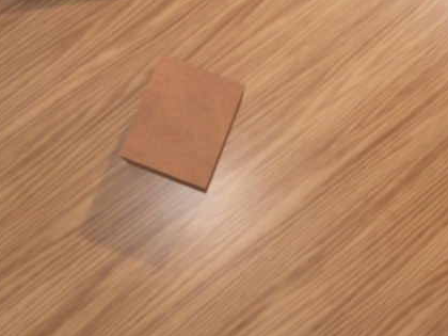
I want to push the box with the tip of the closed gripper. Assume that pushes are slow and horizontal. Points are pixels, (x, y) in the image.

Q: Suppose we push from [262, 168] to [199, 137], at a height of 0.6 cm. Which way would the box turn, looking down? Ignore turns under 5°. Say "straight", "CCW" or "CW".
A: straight
